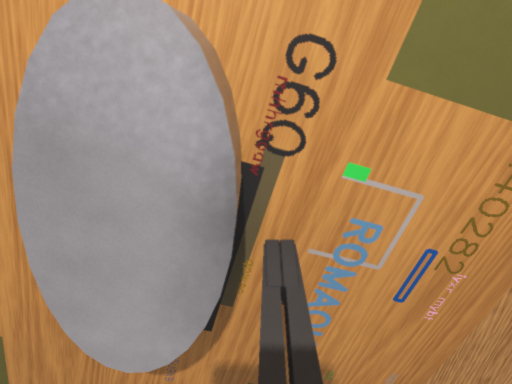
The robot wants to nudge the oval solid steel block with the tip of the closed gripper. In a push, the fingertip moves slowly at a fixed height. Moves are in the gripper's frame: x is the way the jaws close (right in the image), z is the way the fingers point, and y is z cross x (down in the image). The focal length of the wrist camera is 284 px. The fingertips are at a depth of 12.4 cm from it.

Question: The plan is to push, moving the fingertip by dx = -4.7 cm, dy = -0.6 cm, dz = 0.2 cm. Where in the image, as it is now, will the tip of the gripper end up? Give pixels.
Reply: (170, 237)

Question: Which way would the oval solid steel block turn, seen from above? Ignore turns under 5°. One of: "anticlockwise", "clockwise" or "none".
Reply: none
